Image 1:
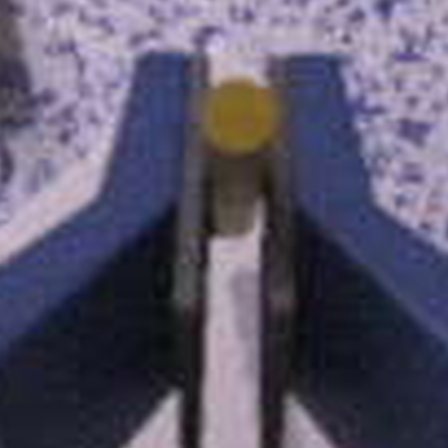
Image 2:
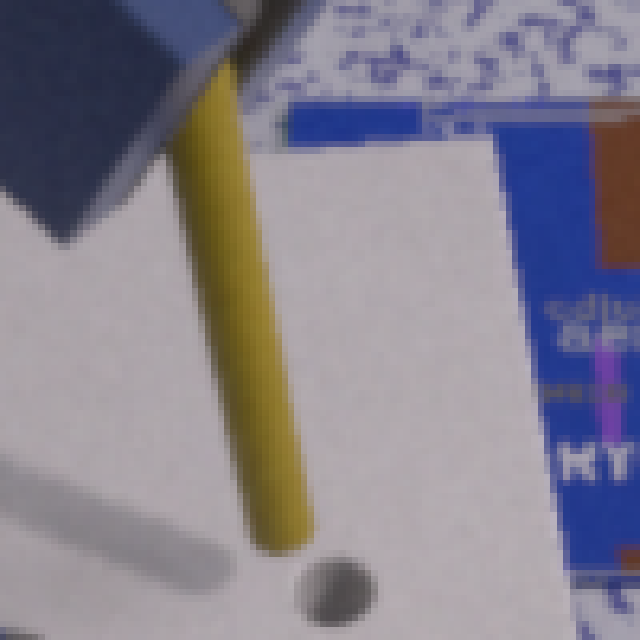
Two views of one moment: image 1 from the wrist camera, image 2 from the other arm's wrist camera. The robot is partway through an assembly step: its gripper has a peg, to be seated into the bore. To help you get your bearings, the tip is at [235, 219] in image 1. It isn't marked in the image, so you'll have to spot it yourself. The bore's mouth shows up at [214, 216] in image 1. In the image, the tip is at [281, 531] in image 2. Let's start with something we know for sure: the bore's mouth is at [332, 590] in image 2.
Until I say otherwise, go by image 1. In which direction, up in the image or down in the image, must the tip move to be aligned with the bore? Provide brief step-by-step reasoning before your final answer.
Tip at [235, 219], bore at [214, 216]
Gap along the axis ≈ 7.7 mm
Pushed straight in, it lands at [231, 234]
Its miss has a component of 18.0 px down in the image
Scale that way ≈ 7.71 px/mm
Offset = 18.0 / 7.71 = 2.3 mm
Answer: up

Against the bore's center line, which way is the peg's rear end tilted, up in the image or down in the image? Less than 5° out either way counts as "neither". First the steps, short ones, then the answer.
Tip at [235, 219]
50 mm back along its center line: [237, 159]
If it were straight, that would be at [280, 61]
The difference has a component of 95.2 px down in the image
At about 11.91 px/mm, that's 95.2 / 11.91 = 8.0 mm
Its rear end leans asin(8.0 / 50) = 9° that way, so its tip points up in the image
Answer: down

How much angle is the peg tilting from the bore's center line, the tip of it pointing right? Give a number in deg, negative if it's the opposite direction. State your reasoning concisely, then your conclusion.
Tip at [235, 219]
50 mm back along its center line: [237, 159]
If it were straight, that would be at [280, 61]
The difference has a component of 44.5 px left
At about 12.6 px/mm, that's 44.5 / 12.6 = 3.5 mm
Its rear end leans asin(3.5 / 50) = 4° that way, so its tip points right
Answer: 4
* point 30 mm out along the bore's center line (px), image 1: [230, 142]
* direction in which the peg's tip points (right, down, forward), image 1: [0.03, 0.20, 0.98]
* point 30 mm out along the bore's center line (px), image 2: [311, 313]
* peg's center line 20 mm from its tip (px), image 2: [236, 306]
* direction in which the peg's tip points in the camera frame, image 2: [0.06, 0.64, 0.76]
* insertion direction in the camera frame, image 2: [-0.02, 0.52, 0.85]
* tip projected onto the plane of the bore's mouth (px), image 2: [288, 593]
